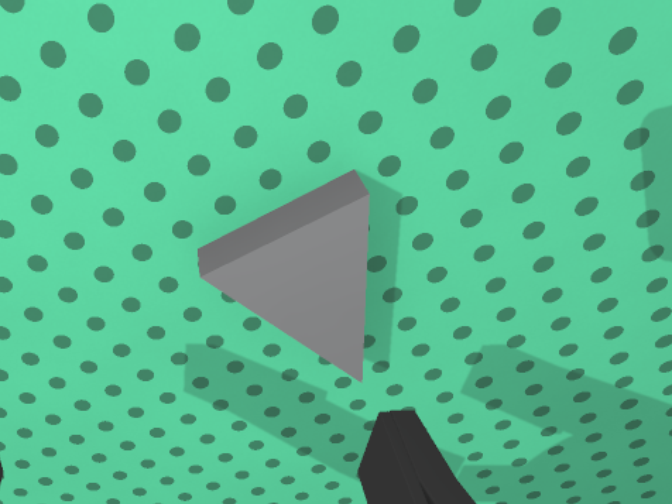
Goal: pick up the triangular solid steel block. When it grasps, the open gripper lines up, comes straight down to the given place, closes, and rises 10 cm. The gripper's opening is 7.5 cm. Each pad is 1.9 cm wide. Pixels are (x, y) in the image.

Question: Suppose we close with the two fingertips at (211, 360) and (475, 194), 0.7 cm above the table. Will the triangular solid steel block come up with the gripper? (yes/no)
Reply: yes
